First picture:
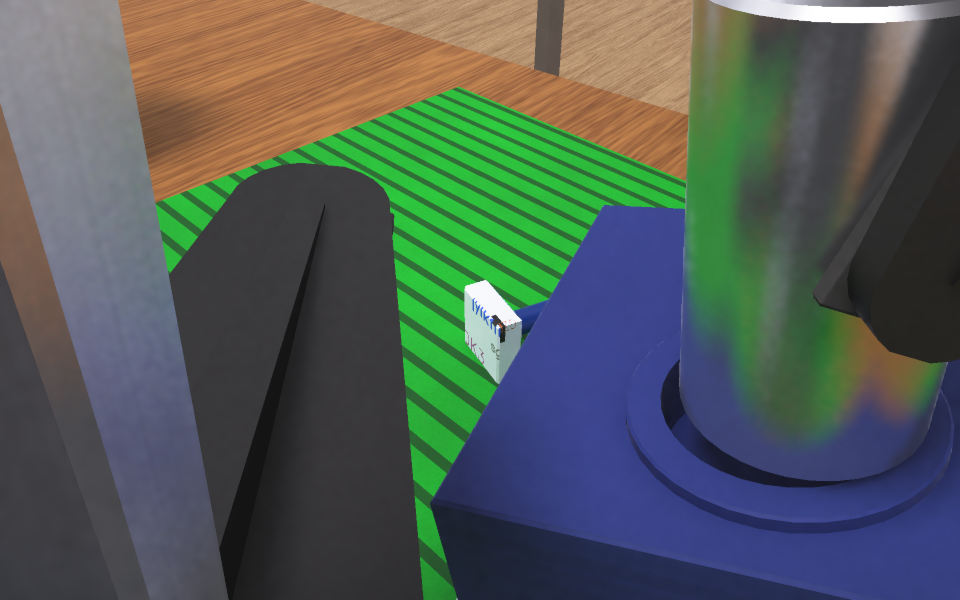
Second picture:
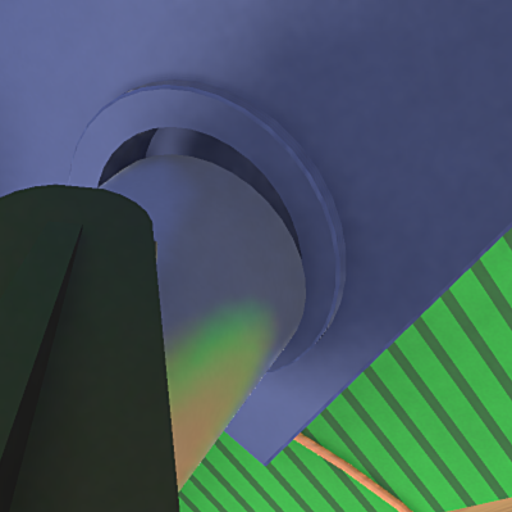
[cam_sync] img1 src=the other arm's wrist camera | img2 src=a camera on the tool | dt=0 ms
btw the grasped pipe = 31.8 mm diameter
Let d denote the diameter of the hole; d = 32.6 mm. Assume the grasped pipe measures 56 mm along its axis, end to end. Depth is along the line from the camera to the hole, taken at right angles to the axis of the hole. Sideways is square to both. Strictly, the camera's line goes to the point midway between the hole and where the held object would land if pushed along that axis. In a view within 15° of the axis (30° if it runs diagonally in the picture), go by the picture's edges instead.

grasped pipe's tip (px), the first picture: (798, 391)
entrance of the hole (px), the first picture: (779, 399)
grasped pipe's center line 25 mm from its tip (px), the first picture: (822, 235)
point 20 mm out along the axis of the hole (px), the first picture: (786, 280)
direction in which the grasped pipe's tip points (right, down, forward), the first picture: [0.12, 0.81, 0.57]
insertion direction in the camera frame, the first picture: [0.16, 0.82, 0.54]
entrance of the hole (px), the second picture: (193, 245)
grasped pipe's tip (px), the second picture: (196, 267)
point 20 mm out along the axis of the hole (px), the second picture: (107, 316)
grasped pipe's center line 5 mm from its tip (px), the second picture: (178, 286)
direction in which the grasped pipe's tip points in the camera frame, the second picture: [0.43, -0.57, 0.70]
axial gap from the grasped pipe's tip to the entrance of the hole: 2.4 mm
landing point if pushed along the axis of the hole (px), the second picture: (205, 260)
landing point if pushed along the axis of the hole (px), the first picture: (797, 404)
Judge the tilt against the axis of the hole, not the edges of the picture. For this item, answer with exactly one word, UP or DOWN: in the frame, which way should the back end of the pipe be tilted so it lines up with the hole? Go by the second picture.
UP
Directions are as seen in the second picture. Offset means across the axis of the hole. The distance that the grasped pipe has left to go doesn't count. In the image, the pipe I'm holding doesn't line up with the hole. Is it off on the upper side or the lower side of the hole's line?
lower
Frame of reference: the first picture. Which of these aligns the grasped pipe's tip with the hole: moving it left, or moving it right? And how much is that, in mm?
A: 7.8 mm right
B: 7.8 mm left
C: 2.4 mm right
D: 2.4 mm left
D
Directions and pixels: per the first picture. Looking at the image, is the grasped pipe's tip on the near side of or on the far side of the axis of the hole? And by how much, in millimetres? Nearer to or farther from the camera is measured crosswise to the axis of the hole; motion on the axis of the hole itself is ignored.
0.7 mm to the near side
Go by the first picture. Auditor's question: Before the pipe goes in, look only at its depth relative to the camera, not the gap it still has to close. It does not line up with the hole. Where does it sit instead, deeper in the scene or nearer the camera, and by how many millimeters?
Nearer the camera, 0.7 mm
